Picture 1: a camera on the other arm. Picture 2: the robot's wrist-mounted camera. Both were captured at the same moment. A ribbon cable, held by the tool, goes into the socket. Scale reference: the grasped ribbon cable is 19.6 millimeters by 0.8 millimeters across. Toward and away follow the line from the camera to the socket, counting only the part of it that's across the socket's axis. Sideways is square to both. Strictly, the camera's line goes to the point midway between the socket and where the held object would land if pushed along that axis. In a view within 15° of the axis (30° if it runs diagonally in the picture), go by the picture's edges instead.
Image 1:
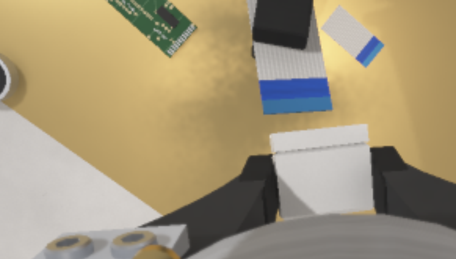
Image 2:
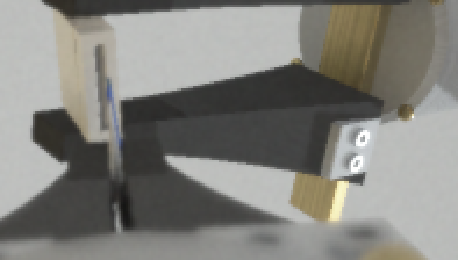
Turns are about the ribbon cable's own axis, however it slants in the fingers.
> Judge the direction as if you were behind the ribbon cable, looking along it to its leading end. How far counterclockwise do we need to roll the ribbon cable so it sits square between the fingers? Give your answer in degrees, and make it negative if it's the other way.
-5
